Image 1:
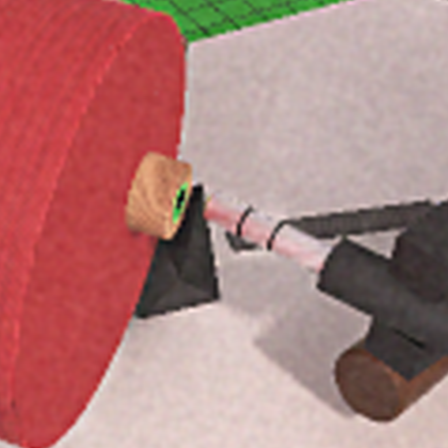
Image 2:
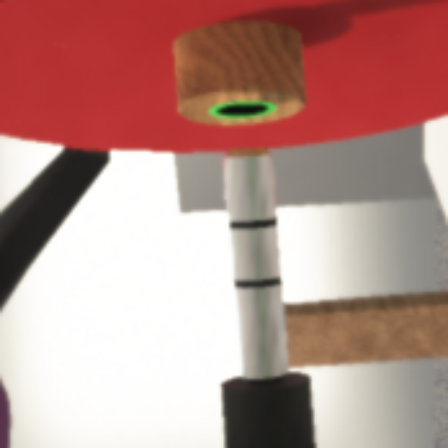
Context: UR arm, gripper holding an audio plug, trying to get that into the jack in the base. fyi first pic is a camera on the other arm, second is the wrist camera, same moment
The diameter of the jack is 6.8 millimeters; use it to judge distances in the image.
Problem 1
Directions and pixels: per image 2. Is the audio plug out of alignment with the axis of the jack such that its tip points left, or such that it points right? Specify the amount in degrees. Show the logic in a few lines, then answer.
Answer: Tip at x=247, y=148
30 mm back along its center line: x=265, y=380
If it were straight, that would be at x=264, y=385
The difference has a component of 1.6 px right
At about 7.97 px/mm, that's 1.6 / 7.97 = 0.2 mm
Its rear end leans asin(0.2 / 30) = 0° that way
=> 0 deg

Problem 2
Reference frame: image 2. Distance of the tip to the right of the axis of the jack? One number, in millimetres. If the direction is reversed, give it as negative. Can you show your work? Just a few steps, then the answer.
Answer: Tip at x=247, y=148, jack at x=242, y=109
Gap along the axis ≈ 5.7 mm
Pushed straight in, it lands at x=244, y=104
Its miss has a component of 1.5 px right
Scale that way ≈ 7.83 px/mm
Offset = 1.5 / 7.83 = 0.2 mm
=> +0.2

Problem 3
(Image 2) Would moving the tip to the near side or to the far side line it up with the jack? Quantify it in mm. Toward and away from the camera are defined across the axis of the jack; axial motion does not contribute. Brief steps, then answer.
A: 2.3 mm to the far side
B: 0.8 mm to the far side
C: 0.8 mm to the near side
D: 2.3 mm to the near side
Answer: Image 2: tip at x=247, y=148, jack at x=242, y=109
Image 1: tip at x=208, y=204, jack at x=179, y=202
Let g be the gap along the axis, d the offset away from image 2's camera, and s the offset to the right in image 2
s ≈ 0.2 mm
In image 2 it looks 5.0 mm out along the axis: 0.97 g + 0.26 d = 5.0
In image 1 it looks -1.3 mm across the axis (down is positive): 0.64 d + 0.77 s = -1.3
Solving: g = 5.8 mm, d = -2.3 mm
=> A

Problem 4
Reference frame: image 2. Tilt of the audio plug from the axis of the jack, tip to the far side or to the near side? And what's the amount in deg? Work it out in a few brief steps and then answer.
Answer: If it were straight, the audio plug would be seen about 77° from end-on
It's seen about 91° from end-on
Its rear end leans 91 - 77 = 14° to the far side, so its tip points to the near side
=> Near side, 14 deg
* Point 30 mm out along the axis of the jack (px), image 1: x=315, y=242
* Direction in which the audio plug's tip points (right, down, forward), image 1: [-0.79, -0.48, 0.39]
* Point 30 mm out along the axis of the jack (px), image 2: x=259, y=340
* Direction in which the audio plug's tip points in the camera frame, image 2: [-0.07, -0.99, -0.09]
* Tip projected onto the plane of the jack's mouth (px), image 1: x=183, y=196

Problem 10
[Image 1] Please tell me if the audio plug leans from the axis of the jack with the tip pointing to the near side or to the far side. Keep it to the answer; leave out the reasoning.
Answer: Far side

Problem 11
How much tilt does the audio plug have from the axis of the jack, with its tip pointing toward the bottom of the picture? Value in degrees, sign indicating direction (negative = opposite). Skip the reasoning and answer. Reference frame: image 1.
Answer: -9

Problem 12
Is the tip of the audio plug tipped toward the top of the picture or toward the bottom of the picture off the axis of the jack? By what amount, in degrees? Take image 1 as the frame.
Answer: Up, 9 deg

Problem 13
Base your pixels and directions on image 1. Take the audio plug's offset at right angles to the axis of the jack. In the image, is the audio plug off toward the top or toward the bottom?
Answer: Top
